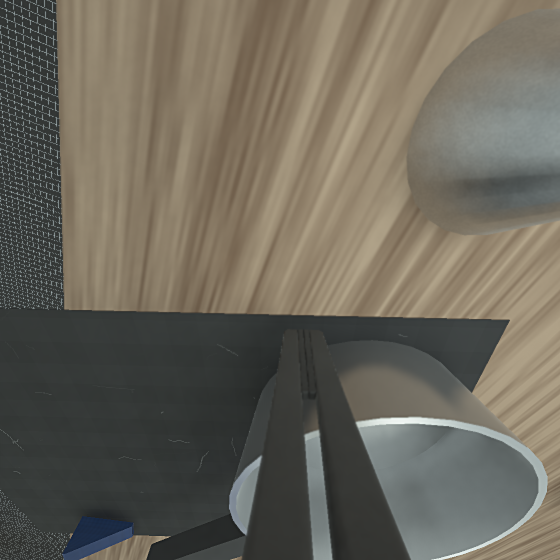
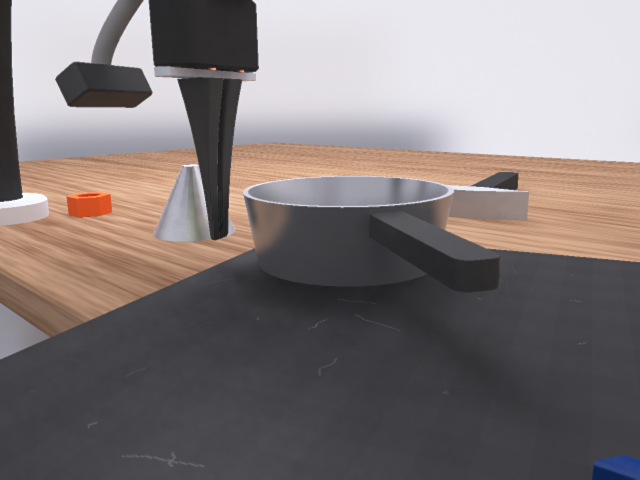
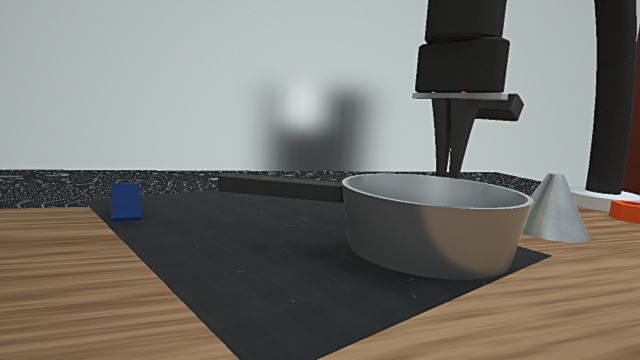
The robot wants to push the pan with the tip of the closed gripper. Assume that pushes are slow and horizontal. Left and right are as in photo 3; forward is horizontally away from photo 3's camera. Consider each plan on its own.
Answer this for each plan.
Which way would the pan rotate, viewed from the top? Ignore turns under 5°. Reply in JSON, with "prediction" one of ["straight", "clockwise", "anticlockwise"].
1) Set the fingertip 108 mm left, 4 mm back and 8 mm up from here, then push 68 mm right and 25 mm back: {"prediction": "clockwise"}
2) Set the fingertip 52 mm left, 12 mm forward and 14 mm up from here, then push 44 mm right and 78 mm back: {"prediction": "clockwise"}
